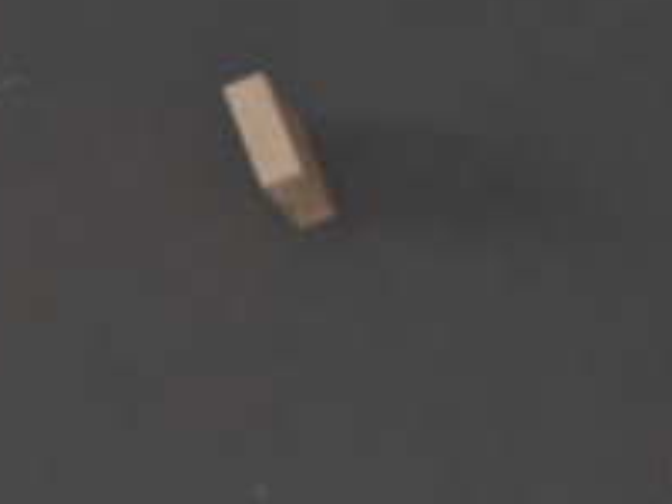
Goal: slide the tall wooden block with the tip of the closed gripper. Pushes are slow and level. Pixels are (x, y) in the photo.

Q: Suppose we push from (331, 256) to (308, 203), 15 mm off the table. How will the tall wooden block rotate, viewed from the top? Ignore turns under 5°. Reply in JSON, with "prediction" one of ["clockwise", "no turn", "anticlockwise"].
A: {"prediction": "no turn"}

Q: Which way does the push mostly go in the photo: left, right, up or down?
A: up
